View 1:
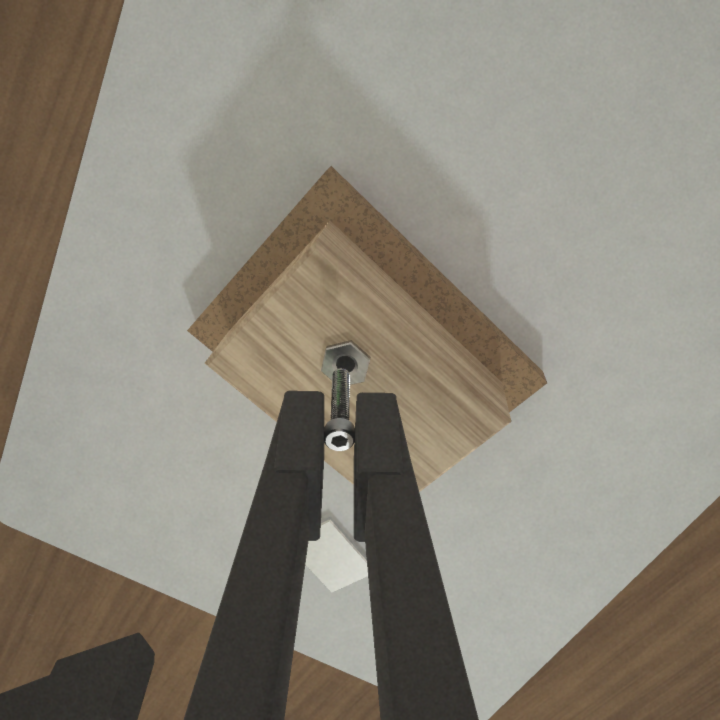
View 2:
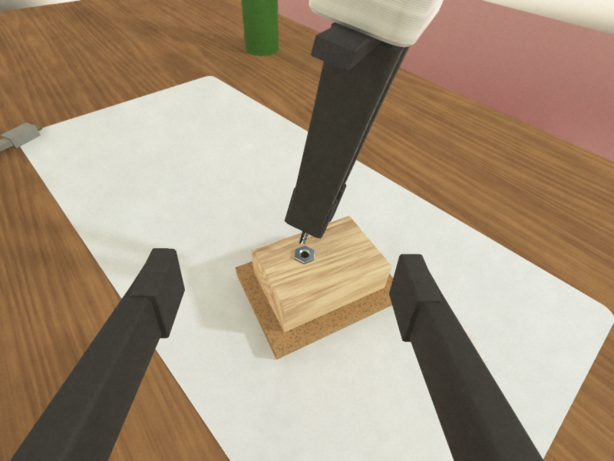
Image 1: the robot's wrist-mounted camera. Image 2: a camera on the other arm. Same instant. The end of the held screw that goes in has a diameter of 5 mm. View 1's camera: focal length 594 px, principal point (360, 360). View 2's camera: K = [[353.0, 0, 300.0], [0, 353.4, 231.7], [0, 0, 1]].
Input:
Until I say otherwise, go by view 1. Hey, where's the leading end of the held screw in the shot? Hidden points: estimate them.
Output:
(341, 374)
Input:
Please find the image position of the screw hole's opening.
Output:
(345, 366)
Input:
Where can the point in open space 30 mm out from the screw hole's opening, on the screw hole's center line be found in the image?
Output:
(330, 417)
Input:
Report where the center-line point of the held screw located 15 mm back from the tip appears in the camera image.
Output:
(340, 410)
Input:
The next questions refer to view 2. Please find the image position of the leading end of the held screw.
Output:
(301, 242)
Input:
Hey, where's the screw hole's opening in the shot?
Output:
(304, 253)
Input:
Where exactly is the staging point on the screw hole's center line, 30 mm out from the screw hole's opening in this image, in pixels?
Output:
(306, 222)
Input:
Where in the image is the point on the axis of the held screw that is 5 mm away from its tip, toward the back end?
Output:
(303, 236)
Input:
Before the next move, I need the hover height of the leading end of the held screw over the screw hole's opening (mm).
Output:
11
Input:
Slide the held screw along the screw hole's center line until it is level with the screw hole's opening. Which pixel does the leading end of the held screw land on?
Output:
(301, 252)
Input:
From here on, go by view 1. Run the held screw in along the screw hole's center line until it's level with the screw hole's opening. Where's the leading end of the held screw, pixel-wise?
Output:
(345, 358)
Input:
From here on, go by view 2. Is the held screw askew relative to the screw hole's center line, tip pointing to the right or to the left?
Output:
Left
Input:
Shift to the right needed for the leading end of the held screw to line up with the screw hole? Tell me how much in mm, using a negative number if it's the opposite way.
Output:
2
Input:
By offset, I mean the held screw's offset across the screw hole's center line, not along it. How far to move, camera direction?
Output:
1 mm toward the camera.
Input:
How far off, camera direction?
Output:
1 mm too far from the camera.
